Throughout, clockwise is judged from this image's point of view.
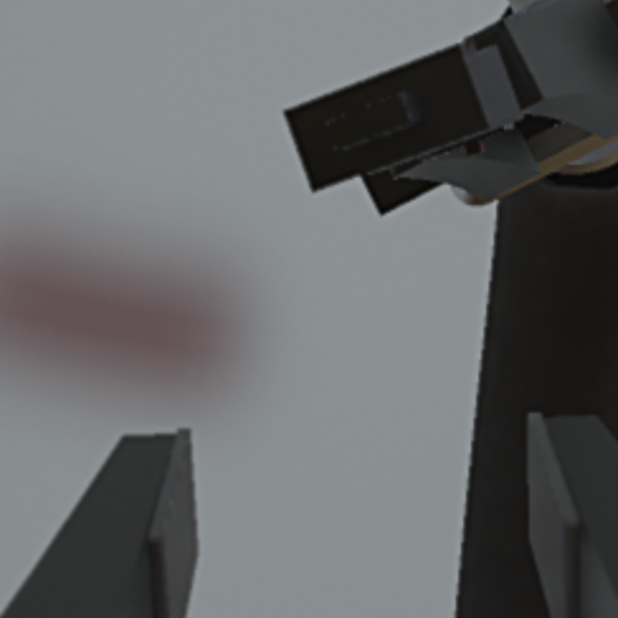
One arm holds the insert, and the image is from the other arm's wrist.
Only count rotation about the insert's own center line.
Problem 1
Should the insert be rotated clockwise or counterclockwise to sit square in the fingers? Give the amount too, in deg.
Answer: 7.5 deg counterclockwise
